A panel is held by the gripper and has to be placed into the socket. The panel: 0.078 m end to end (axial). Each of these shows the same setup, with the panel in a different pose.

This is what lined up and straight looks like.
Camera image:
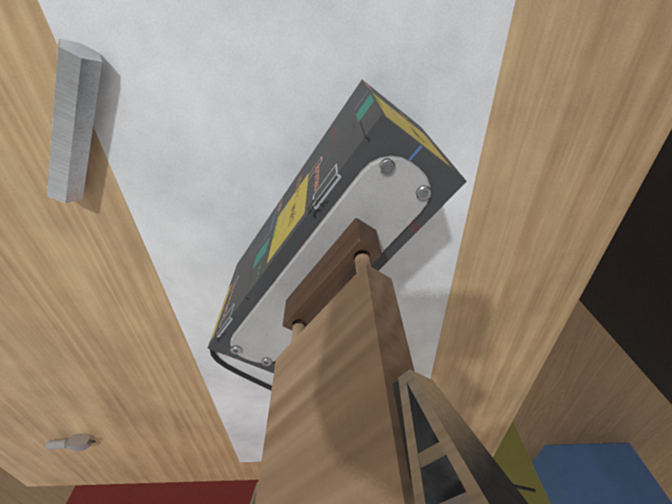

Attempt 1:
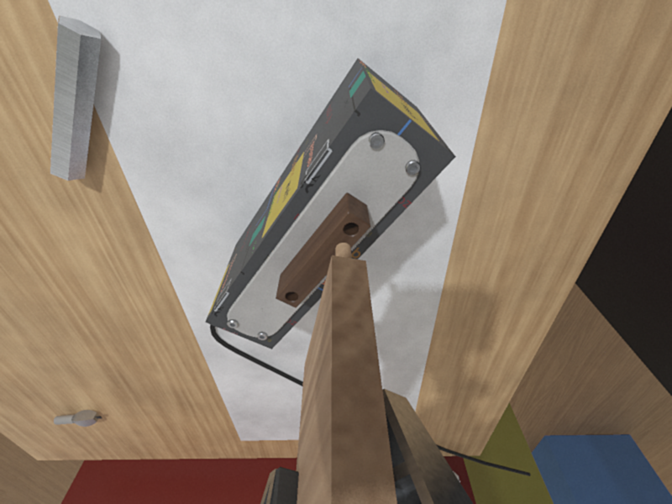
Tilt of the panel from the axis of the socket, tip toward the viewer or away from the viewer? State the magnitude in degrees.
0°

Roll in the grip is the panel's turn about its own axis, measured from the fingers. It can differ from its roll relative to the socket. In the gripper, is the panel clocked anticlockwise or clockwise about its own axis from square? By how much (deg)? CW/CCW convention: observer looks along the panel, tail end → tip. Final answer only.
Anticlockwise, 24°

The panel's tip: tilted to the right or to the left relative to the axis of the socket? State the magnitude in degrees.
0°

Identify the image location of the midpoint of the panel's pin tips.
[331, 291]

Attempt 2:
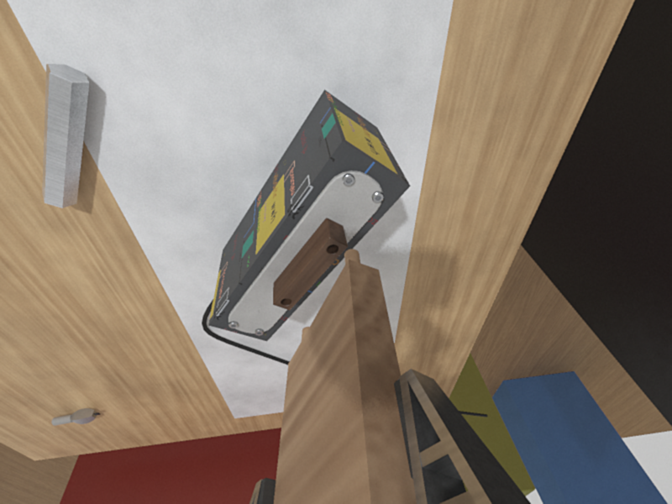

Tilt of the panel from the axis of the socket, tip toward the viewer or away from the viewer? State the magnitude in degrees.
Away, 7°

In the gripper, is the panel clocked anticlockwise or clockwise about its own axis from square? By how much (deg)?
Anticlockwise, 12°

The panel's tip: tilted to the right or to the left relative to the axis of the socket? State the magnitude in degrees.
Right, 6°

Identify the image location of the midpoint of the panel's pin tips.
[328, 295]

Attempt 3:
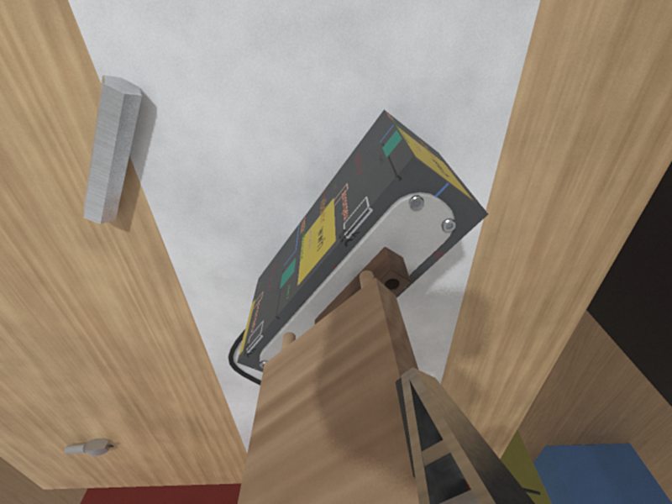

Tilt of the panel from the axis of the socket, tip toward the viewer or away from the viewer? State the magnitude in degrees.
Away, 6°

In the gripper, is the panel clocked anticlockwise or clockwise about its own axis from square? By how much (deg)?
Clockwise, 11°

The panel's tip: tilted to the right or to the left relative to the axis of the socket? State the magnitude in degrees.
Left, 1°

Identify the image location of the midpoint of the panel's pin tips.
[325, 307]

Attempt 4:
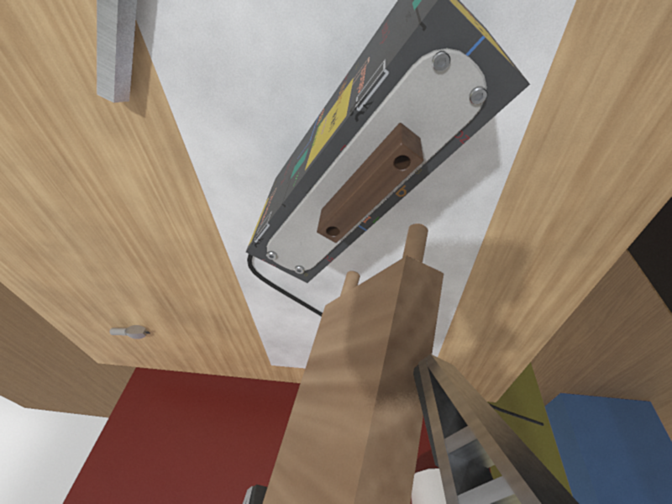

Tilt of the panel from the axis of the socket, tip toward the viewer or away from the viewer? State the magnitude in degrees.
Toward, 15°

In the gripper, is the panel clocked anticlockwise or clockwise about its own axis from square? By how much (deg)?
Anticlockwise, 10°

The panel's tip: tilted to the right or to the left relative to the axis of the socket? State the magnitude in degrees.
Right, 11°

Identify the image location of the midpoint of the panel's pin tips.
[380, 254]

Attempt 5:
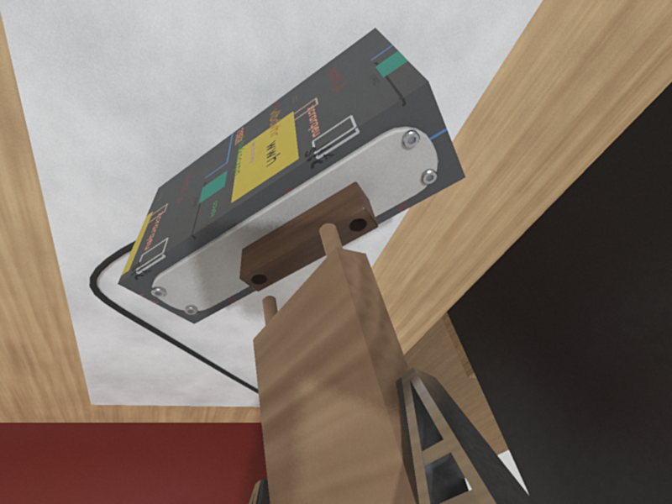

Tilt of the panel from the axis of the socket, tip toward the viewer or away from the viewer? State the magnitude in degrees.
Toward, 9°

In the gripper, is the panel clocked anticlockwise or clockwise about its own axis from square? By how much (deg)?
Anticlockwise, 5°

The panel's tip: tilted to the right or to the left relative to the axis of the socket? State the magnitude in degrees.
Left, 6°

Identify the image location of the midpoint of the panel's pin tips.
[294, 267]
